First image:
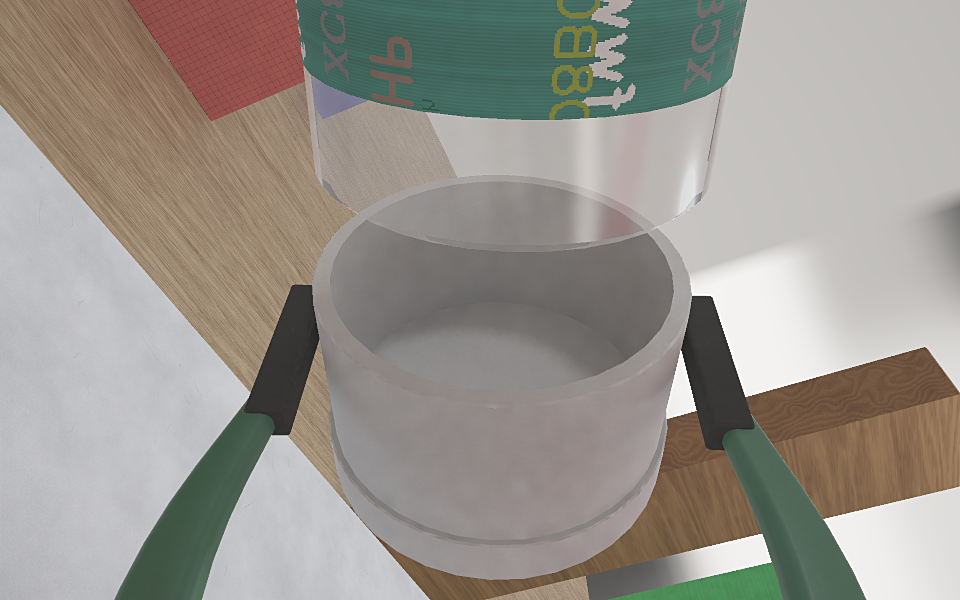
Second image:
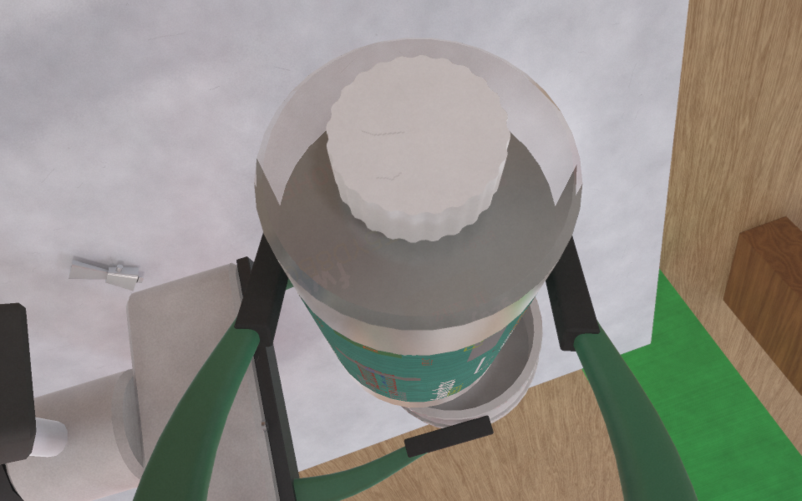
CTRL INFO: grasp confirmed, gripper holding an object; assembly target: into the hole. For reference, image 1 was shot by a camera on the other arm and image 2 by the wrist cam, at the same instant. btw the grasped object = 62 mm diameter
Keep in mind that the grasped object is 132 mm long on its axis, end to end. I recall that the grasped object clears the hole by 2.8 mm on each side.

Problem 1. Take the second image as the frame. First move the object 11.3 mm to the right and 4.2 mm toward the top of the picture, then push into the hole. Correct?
Not yet. Swing the object's back end 6.7° to the left, pivoting on its leading end. Then make that move, and guide it straight in.
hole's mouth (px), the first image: [501, 267]
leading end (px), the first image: [511, 165]
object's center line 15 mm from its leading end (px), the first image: [514, 71]
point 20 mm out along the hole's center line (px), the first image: [503, 179]
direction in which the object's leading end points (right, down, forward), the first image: [-0.01, 0.84, 0.54]
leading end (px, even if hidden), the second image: [415, 322]
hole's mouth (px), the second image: [450, 326]
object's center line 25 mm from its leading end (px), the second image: [415, 304]
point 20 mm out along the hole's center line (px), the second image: [447, 316]
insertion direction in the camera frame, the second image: [0.14, 0.33, 0.94]
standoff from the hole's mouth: 29.6 mm
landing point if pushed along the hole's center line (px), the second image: [423, 337]
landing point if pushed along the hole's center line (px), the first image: [506, 306]
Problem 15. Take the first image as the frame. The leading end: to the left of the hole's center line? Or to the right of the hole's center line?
right
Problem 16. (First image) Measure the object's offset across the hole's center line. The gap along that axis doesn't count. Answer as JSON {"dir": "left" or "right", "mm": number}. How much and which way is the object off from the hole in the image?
{"dir": "right", "mm": 1.2}
